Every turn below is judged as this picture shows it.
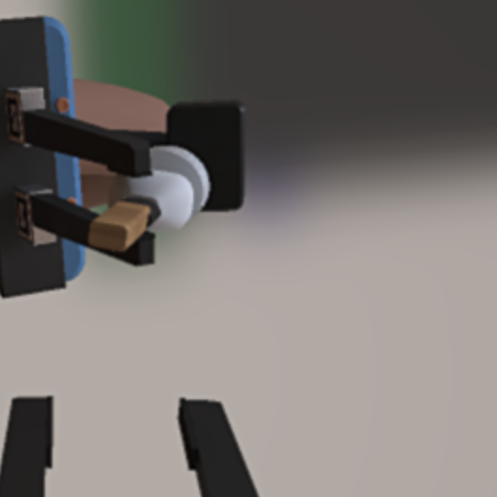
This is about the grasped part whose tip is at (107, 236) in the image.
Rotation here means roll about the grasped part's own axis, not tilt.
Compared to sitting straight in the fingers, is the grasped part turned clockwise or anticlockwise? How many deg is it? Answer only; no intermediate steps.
10° clockwise
